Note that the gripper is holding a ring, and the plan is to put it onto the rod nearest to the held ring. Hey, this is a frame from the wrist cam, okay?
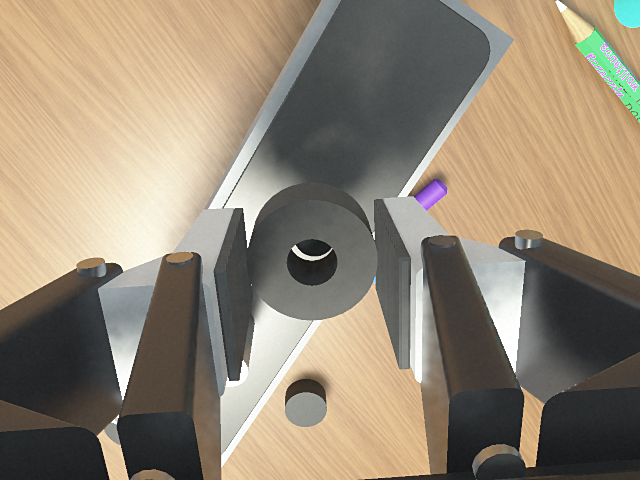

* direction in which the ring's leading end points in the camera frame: [-0.02, -0.35, 0.94]
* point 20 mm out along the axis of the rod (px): [317, 269]
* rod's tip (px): [314, 237]
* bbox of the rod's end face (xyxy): [294, 218, 335, 256]
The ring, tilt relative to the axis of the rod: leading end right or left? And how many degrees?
right, 1°
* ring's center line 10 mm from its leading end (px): [312, 254]
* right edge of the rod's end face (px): [335, 236]
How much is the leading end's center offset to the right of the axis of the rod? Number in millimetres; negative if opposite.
-1
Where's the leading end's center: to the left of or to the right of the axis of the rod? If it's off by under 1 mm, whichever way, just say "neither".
neither
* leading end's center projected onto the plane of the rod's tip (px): [311, 236]
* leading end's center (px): [311, 239]
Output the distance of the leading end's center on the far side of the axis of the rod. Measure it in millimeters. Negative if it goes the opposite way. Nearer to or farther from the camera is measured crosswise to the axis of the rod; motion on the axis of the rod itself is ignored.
-1
